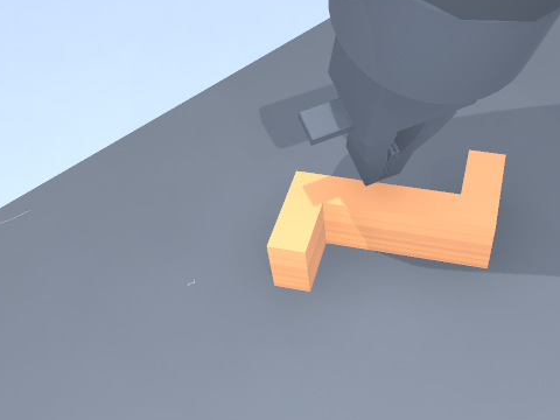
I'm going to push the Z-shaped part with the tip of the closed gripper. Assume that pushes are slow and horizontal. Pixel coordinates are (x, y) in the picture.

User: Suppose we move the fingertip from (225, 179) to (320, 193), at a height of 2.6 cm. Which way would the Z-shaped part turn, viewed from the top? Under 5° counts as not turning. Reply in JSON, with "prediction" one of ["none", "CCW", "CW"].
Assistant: {"prediction": "none"}
